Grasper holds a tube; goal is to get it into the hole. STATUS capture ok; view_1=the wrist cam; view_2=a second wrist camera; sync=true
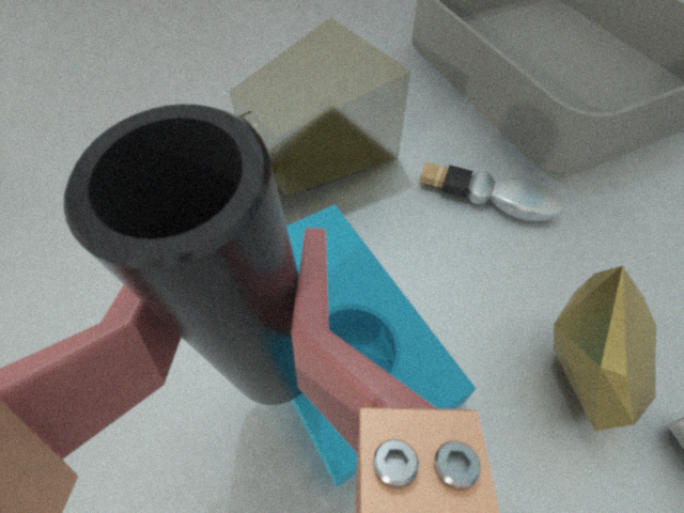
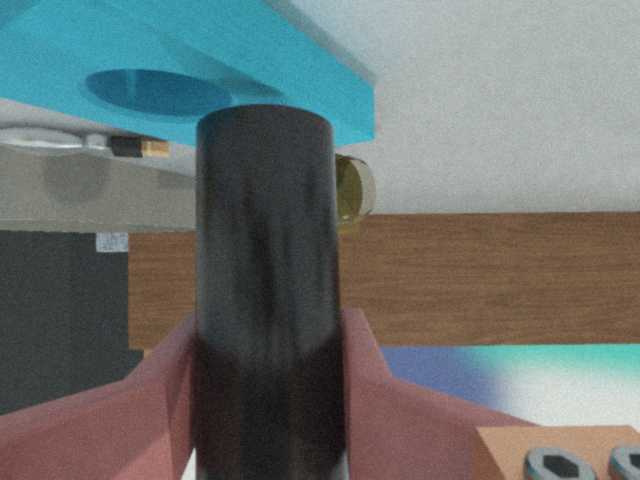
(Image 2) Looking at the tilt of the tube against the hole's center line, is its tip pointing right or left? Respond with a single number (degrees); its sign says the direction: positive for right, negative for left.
0
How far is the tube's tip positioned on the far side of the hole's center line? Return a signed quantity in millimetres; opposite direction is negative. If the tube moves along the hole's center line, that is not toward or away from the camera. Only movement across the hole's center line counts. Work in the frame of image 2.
-15.4
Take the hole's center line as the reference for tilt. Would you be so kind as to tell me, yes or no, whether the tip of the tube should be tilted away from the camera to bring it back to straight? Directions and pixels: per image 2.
No
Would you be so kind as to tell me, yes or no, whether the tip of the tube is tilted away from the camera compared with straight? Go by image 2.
Yes
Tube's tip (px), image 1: [274, 359]
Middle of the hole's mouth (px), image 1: [351, 346]
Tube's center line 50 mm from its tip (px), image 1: [240, 299]
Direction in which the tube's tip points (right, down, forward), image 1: [0.02, 0.48, 0.88]
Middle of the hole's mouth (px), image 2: [163, 101]
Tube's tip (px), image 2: [266, 134]
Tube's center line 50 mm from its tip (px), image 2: [271, 379]
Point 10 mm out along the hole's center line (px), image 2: [163, 143]
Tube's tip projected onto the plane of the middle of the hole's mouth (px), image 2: [265, 83]
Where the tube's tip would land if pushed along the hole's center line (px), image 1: [278, 371]
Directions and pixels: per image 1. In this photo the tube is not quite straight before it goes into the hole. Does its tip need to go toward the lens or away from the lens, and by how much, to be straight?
Toward the lens, 5°
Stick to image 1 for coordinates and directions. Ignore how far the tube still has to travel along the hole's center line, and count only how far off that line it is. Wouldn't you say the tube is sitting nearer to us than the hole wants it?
Yes
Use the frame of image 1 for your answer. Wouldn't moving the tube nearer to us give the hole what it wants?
No
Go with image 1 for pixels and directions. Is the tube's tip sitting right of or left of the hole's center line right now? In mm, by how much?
Left, 26.5 mm
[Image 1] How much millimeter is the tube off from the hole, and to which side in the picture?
26.5 mm to the left
